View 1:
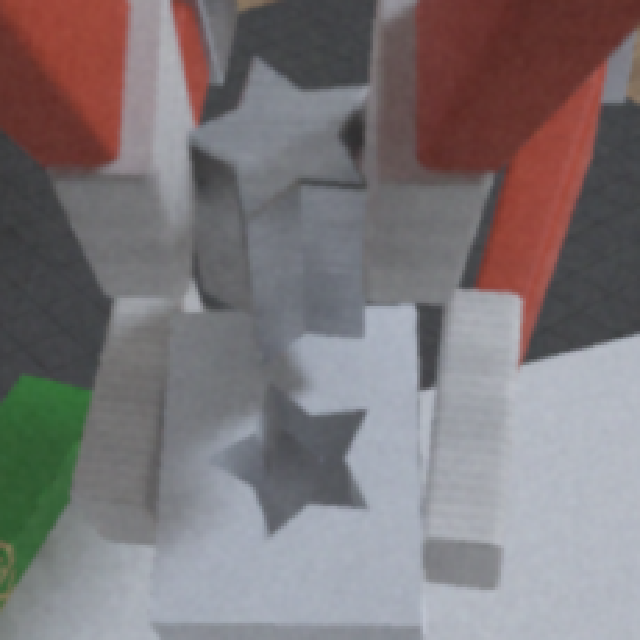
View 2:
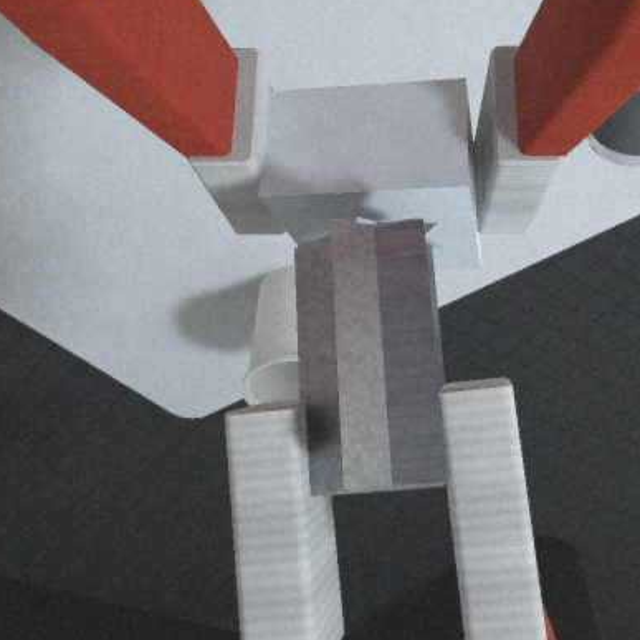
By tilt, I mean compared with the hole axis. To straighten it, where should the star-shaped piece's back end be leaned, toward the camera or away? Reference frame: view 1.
It should be leaned away from the camera.
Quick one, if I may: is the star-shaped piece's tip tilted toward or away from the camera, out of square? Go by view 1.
Away
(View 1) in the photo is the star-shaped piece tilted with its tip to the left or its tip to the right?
left
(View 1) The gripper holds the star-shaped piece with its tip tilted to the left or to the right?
The tip is tilted to the left.
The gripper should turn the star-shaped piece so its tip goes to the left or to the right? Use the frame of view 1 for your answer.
So the tip goes to the right.
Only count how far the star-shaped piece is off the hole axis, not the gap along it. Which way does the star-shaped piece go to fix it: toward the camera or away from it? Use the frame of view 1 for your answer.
Toward the camera, 19.7 mm.
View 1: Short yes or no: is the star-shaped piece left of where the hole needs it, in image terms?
No
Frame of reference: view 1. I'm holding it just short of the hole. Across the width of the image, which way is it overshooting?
To the right.
